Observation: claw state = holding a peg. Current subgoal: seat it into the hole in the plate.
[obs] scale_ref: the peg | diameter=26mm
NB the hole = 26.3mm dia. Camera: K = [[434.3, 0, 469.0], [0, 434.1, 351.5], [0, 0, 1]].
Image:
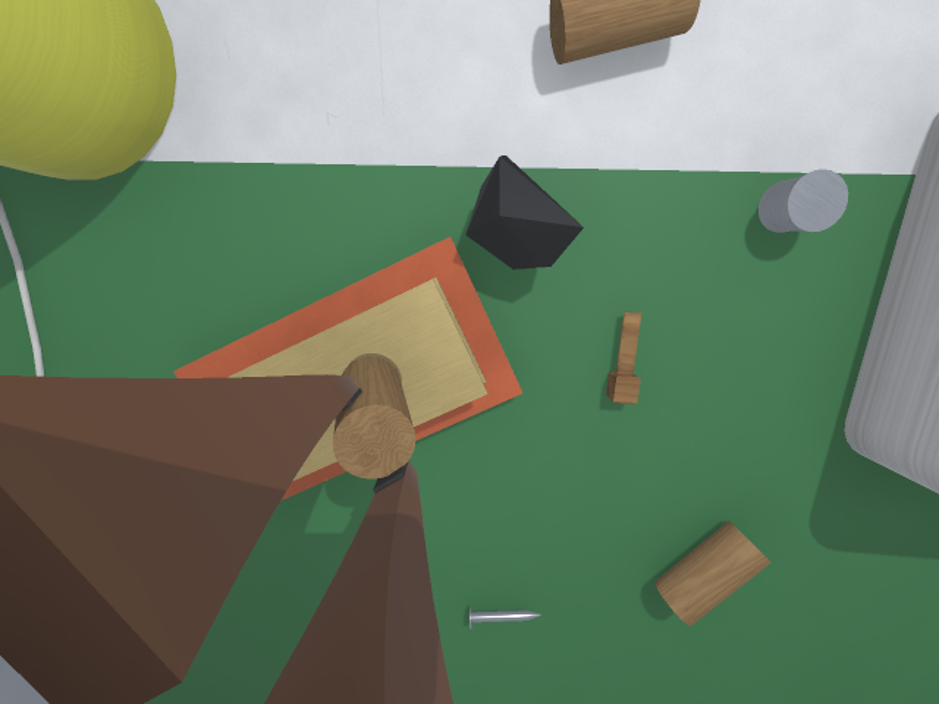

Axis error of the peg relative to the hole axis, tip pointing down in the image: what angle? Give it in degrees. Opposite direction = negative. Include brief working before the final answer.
Tip at (370, 384)
50 mm back along its center line: (374, 435)
If it were straight, that would be at (336, 427)
The difference has a component of 9.4 px down in the image
At about 2.86 px/mm, that's 9.4 / 2.86 = 3.3 mm
Its rear end leans asin(3.3 / 50) = 4° that way, so its tip points up in the image
Answer: -4
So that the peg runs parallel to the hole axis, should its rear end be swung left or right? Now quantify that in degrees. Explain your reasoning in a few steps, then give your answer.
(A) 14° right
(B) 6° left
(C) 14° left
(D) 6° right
Tip at (370, 384)
50 mm back along its center line: (374, 435)
If it were straight, that would be at (336, 427)
The difference has a component of 36.5 px right
At about 3.04 px/mm, that's 36.5 / 3.04 = 12.0 mm
Its rear end leans asin(12.0 / 50) = 14° that way, so its tip points left
Answer: C
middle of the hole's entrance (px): (373, 381)
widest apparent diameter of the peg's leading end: 61 px
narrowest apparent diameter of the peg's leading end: 55 px
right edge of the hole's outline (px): (402, 381)
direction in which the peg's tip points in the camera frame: [-0.24, -0.27, 0.93]
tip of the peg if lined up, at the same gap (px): (370, 384)
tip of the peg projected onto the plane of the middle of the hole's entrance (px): (373, 381)
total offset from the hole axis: 0.0 mm
